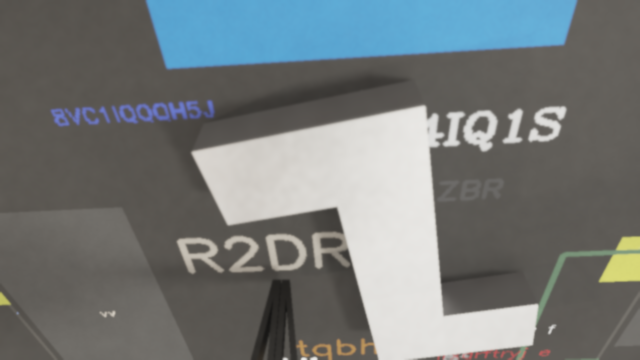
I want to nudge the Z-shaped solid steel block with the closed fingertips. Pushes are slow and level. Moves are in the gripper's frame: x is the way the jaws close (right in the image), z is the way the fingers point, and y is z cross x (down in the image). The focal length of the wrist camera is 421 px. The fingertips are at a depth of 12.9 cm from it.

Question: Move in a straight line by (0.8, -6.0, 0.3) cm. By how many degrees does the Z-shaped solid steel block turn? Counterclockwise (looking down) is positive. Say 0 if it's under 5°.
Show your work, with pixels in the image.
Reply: The push goes from (281, 286) to (307, 111).
In the image, it goes mostly up.
The center of mass is at (393, 251).
The push's line passes left of the center of mass.
Pushing up, left of the center of mass, turns it clockwise.
Answer: -19
